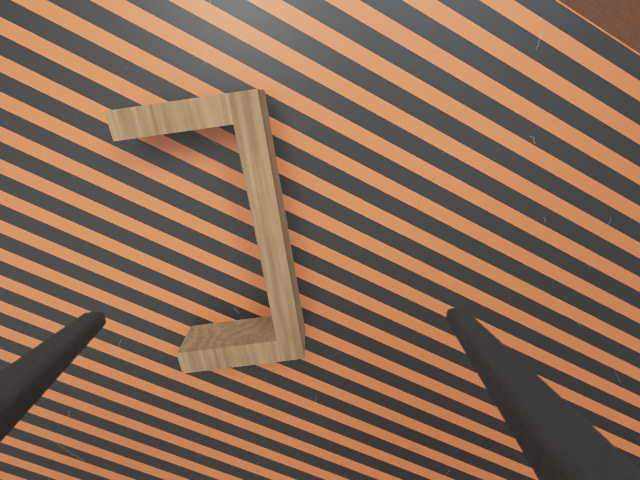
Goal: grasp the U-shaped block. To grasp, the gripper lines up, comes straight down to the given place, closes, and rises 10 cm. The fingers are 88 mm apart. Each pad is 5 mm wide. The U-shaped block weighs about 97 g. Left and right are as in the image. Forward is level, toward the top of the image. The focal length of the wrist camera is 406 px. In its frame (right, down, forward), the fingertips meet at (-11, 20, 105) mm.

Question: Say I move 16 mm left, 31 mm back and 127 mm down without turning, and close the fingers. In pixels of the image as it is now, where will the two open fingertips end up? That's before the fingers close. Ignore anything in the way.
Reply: (193, 252) and (346, 251)

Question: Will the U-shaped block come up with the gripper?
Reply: No
